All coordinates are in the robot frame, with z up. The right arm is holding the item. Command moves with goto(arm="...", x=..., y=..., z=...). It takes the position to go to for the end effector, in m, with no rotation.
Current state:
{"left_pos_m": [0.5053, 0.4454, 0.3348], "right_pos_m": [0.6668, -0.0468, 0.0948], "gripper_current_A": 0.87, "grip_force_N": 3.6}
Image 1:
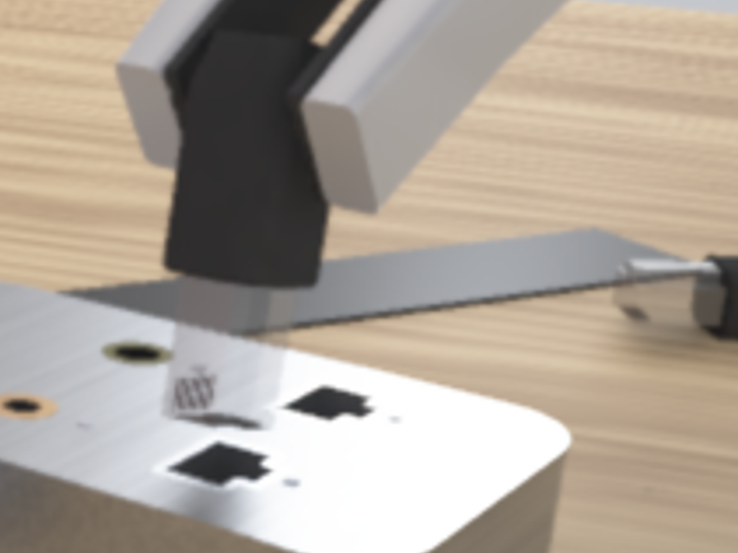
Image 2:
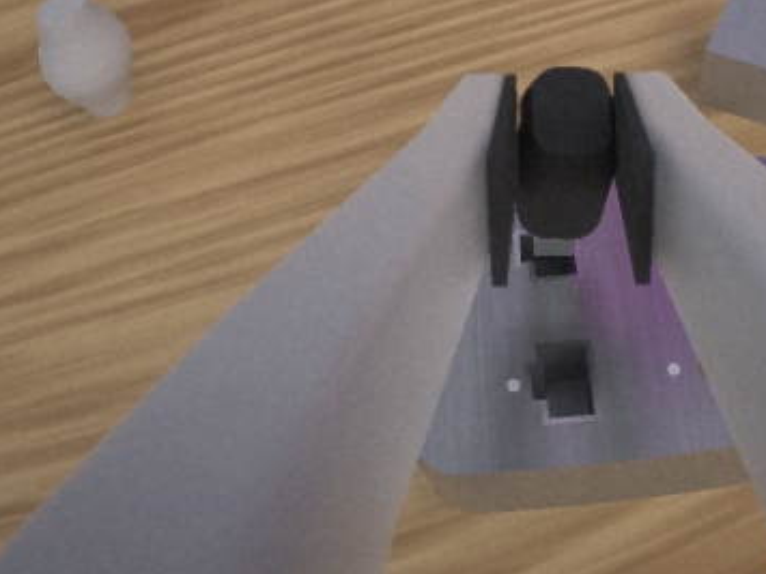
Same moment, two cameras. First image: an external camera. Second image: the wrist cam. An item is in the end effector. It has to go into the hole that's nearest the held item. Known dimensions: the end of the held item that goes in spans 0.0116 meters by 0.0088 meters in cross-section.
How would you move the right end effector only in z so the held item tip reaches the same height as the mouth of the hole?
goto(arm="right", x=0.6668, y=-0.0468, z=0.0896)
